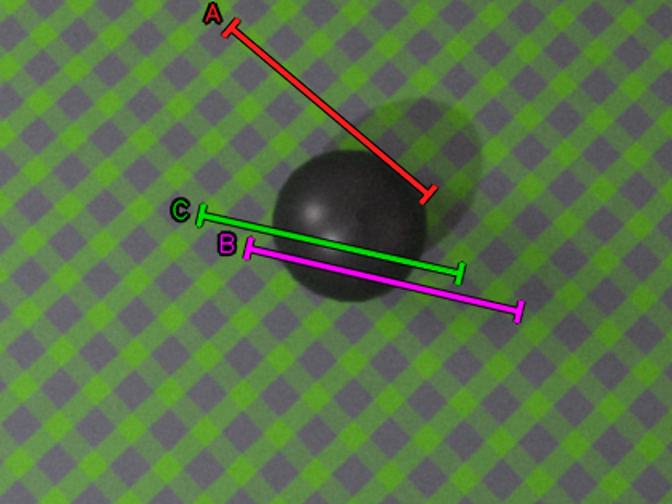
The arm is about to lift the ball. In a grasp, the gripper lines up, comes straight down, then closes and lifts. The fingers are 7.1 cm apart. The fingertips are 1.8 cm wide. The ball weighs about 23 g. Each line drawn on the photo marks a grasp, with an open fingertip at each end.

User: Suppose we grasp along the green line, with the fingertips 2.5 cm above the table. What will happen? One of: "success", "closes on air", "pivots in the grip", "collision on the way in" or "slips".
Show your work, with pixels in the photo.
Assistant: Open fingertips: [201, 215] and [460, 273]
Way in: clear.
The fingers overlap it by 1.7 cm from their tips.
Width at the pads: 4.1 cm
Once gripped, the pads press on it about 10° from head-on.
Weight: about 23 g
Center of mass: [348, 225], 0.7 cm horizontally from the middle of where it's gripped
The pads can hold that.
Answer: success
